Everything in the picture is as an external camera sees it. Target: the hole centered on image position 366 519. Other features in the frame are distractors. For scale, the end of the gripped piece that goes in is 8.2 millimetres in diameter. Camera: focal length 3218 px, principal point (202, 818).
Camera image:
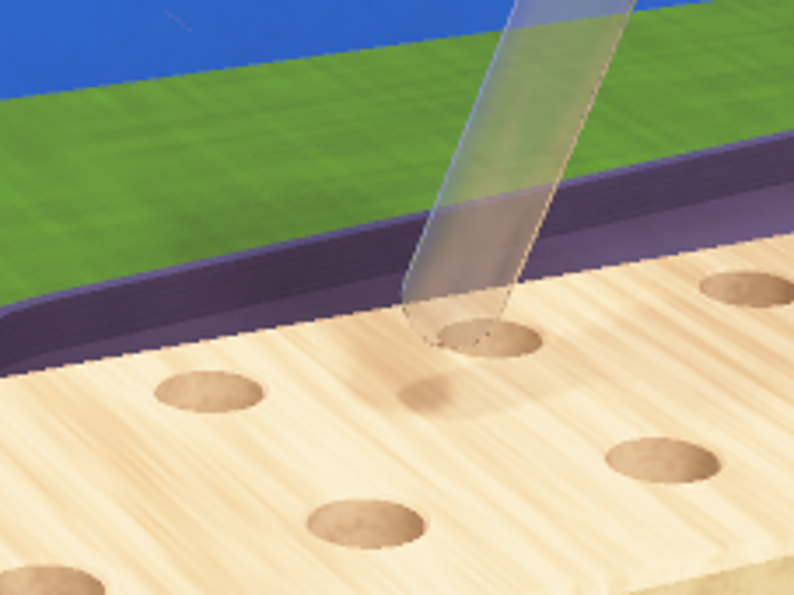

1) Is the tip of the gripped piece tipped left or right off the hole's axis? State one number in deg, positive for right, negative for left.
-17
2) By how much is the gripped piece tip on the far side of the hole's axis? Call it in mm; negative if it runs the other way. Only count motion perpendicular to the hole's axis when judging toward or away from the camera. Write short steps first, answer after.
Tip at (435, 339), hole at (366, 519)
Gap along the axis ≈ 6.7 mm
Pushed straight in, it lands at (431, 416)
Its miss has a component of 105.9 px away from the camera
Scale that way ≈ 5.48 px/mm
Offset = 105.9 / 5.48 = 19.3 mm
So: +19.3
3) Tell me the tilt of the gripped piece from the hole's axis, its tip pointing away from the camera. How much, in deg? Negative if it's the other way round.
+7
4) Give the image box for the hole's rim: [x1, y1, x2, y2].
[306, 493, 425, 546]
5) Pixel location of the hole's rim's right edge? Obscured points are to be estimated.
(425, 522)
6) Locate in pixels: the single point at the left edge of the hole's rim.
(306, 517)
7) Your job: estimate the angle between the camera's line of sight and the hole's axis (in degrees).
64°
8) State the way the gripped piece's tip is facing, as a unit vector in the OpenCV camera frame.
[-0.30, 0.74, 0.61]
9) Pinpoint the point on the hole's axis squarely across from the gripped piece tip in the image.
(369, 439)
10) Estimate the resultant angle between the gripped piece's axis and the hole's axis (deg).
18°
